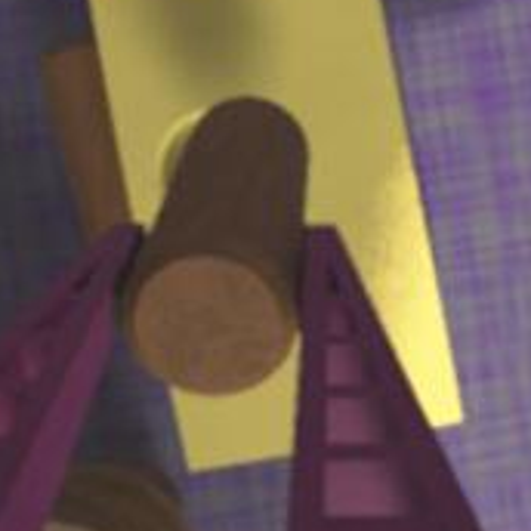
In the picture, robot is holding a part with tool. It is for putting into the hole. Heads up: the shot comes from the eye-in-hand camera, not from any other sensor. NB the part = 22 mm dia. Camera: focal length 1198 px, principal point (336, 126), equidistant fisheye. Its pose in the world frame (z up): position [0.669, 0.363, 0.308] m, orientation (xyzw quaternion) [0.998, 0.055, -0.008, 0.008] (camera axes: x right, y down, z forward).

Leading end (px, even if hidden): (249, 152)
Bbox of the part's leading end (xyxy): [199, 104, 298, 199]
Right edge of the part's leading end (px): (299, 152)
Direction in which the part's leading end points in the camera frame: [0.00, -0.27, 0.96]
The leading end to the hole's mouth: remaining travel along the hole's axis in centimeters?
Hard to tell when looking along the axis: roughly 0.90 to 3.30 cm. A side view would help.
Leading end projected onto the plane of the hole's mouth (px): (255, 150)
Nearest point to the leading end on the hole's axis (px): (208, 176)
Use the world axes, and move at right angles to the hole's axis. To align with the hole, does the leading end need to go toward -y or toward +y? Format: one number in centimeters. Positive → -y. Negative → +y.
0.51
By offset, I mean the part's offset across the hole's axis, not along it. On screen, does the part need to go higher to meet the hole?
No
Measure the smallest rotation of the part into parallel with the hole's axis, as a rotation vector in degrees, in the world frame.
[-14, -3, 0]
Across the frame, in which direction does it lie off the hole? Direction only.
right
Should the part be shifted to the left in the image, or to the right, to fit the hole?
It should be shifted to the left.
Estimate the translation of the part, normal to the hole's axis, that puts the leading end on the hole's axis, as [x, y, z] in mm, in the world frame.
[-6.8, -5.1, 0.0]
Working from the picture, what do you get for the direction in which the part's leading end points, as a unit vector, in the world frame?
[-0.04, 0.25, -0.97]
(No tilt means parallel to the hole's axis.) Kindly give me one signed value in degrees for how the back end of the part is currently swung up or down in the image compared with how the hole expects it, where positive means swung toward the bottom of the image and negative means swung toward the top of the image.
+15°
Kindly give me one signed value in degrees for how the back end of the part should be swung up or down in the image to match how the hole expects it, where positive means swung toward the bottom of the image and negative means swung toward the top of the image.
-15°
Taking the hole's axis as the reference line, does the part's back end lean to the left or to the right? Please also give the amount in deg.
1 degree right
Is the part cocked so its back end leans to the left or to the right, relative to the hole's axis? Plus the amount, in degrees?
1 degree right
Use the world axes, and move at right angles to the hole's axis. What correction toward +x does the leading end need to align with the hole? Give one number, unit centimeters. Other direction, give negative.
-0.68
